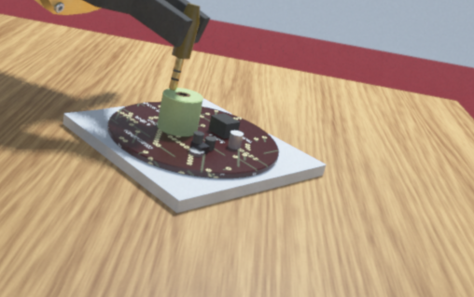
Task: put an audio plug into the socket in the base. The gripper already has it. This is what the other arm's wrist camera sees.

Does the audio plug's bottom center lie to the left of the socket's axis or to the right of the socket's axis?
left

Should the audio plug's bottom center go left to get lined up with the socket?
no

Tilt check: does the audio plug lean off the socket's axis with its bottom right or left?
left

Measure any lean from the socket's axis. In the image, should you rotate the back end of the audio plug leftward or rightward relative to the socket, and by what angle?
Leftward, 4°

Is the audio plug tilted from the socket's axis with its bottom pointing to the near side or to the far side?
near side

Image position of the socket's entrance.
(183, 94)

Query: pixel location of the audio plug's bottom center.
(172, 89)

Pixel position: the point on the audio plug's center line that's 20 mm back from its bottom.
(184, 42)

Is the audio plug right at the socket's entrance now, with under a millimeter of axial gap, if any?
yes

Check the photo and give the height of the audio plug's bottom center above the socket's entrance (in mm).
0

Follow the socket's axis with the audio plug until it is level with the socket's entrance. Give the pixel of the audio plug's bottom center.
(172, 90)

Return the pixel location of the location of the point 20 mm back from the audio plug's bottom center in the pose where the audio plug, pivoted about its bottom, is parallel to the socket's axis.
(180, 42)

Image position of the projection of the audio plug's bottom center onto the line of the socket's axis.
(183, 93)

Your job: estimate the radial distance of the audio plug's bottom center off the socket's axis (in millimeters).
5
